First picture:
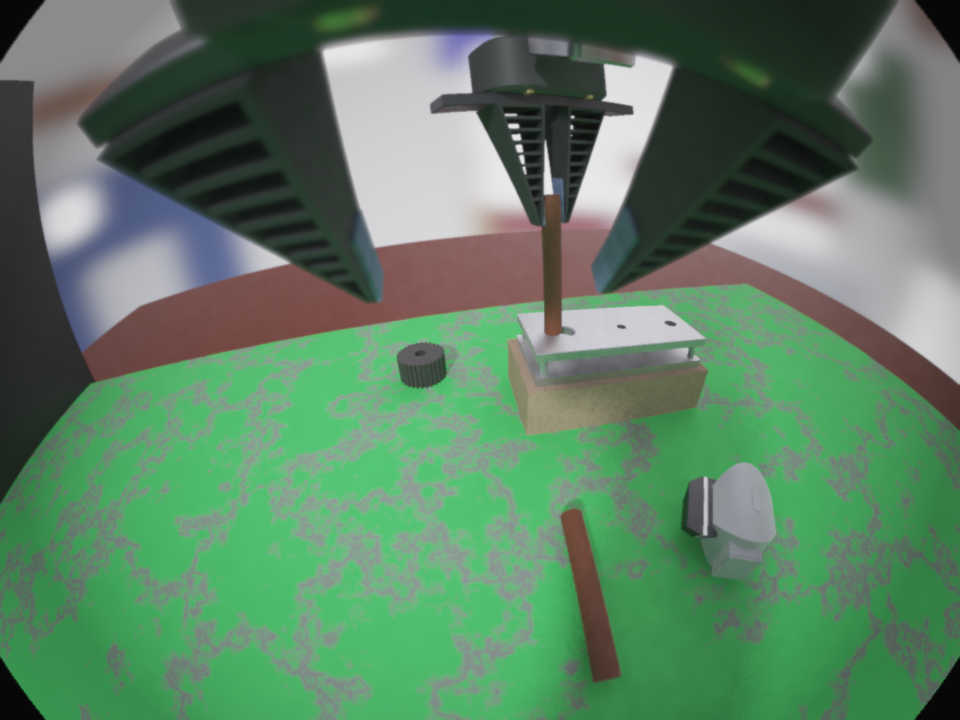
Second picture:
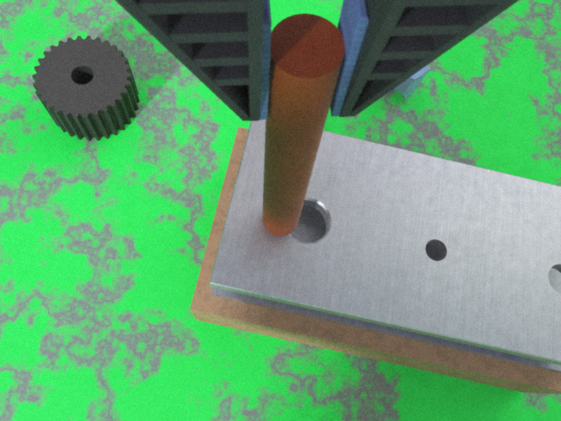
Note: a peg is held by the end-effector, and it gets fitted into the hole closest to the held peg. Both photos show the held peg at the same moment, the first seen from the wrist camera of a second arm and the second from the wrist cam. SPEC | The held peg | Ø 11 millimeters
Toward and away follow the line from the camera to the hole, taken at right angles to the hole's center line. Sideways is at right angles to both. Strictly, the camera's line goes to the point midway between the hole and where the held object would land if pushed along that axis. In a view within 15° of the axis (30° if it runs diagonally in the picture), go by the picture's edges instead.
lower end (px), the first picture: (552, 331)
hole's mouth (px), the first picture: (564, 331)
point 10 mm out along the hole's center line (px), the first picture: (565, 316)
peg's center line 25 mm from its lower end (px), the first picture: (552, 294)
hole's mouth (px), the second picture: (307, 220)
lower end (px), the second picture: (280, 218)
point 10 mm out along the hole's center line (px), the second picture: (312, 209)
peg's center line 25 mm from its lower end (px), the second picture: (285, 188)
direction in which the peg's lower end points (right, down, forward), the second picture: [-0.05, 0.31, 0.95]
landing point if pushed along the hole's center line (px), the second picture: (280, 219)
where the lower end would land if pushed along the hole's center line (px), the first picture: (552, 333)

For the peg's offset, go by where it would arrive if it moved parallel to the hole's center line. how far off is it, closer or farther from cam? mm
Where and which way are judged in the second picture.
closer, 3 mm

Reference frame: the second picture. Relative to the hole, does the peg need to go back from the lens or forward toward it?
Back from the lens, 3 mm.

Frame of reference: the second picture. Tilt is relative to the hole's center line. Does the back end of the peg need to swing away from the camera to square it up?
Yes

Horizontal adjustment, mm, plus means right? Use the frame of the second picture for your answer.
8 mm

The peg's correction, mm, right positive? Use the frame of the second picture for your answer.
8 mm

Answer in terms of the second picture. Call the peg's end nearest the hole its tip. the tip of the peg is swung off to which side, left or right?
right

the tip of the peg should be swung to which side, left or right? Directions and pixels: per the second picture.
left

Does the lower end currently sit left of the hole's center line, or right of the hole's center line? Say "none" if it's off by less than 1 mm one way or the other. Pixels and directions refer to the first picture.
left

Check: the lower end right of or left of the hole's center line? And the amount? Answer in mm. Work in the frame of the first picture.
7 mm left
